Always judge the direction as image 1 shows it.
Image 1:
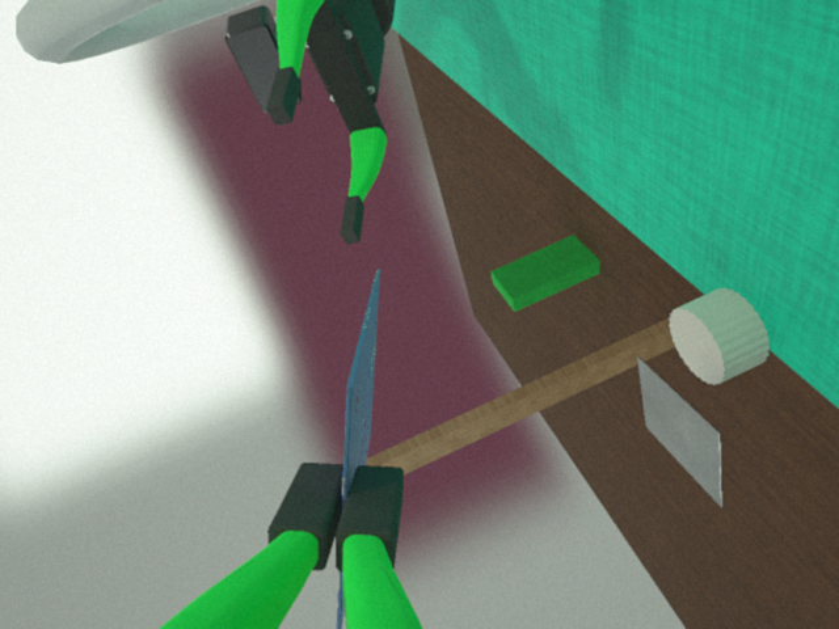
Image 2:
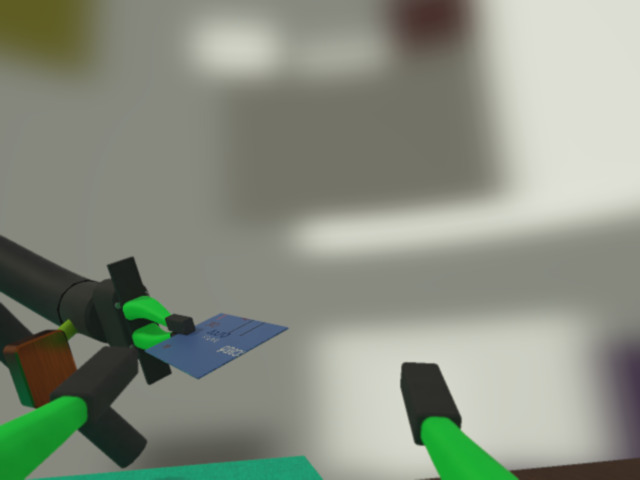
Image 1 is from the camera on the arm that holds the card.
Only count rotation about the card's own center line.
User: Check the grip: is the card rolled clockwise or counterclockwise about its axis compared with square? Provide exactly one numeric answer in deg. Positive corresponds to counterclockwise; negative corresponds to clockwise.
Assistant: -2
